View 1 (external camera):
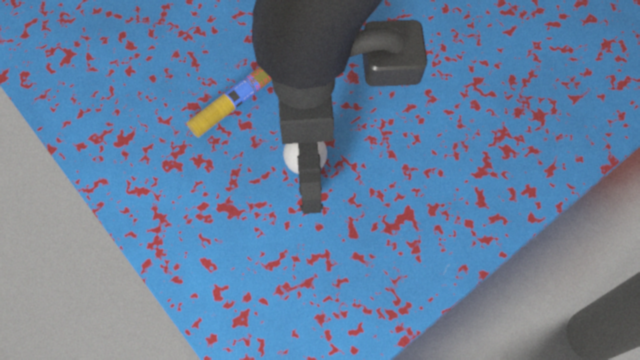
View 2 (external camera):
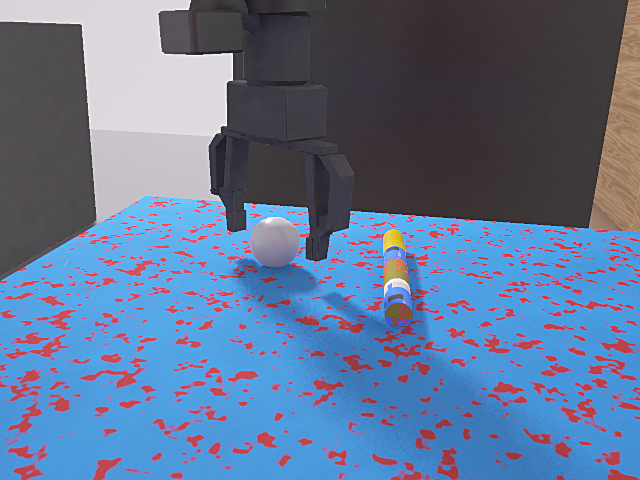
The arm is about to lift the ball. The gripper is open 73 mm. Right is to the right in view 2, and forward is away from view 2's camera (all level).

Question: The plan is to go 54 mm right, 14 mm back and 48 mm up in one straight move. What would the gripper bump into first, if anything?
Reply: Nothing
